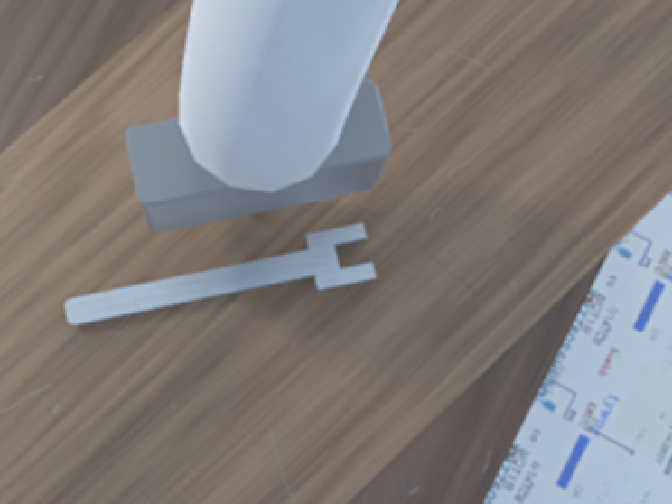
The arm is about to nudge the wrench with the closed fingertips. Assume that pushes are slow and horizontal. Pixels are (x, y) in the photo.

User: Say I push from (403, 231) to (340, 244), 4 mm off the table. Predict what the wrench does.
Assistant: It slides along with almost no turn.
